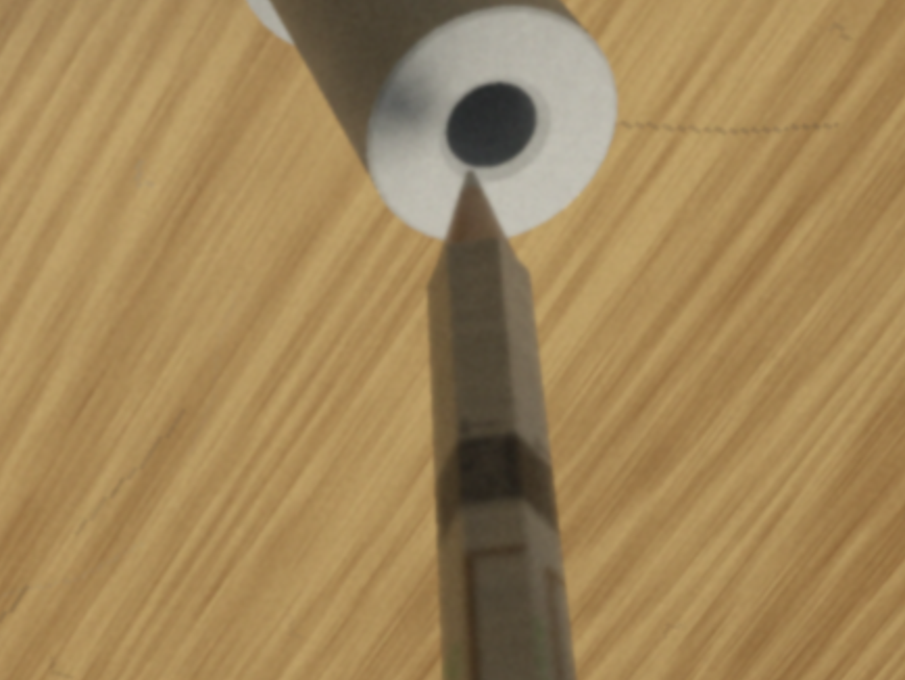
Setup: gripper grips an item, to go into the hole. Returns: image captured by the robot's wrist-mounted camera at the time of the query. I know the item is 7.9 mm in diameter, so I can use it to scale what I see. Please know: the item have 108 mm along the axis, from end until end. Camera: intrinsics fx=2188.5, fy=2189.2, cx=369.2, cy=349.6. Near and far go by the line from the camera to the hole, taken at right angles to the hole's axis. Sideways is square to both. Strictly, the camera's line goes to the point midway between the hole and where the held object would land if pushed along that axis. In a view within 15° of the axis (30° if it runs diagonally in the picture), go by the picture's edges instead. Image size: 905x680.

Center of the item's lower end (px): [470, 174]
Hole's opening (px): [494, 130]
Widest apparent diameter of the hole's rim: 97 px
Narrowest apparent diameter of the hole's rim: 80 px
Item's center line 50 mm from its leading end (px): [500, 566]
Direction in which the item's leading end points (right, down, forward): [0.00, -0.56, 0.83]
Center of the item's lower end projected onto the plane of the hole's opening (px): [437, 124]
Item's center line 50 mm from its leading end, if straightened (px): [709, 542]
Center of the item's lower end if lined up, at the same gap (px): [529, 180]
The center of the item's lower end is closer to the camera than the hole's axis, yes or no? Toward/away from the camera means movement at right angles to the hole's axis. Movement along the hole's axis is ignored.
Yes
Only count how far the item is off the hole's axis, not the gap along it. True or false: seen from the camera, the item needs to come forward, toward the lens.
False
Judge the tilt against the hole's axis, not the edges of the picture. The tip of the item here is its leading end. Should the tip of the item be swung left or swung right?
It should be swung left.
